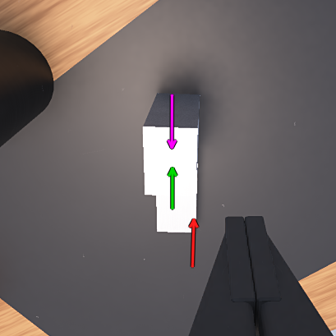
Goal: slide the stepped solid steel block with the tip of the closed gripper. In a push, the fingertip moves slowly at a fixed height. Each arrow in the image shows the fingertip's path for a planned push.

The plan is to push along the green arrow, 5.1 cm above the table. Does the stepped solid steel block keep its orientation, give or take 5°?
Yes
